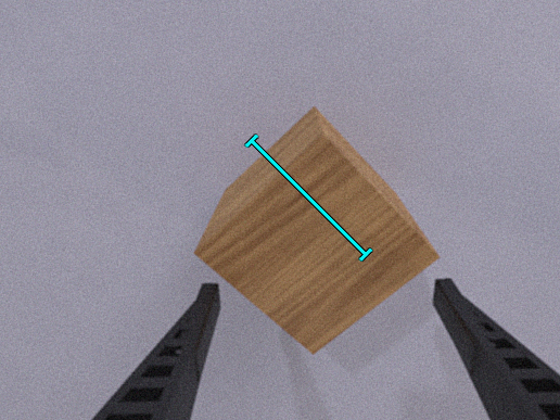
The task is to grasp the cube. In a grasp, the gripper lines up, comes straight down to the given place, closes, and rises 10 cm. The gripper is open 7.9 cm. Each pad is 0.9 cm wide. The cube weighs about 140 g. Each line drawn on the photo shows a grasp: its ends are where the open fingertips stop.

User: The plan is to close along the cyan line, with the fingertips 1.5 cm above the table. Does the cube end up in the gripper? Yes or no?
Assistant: Yes
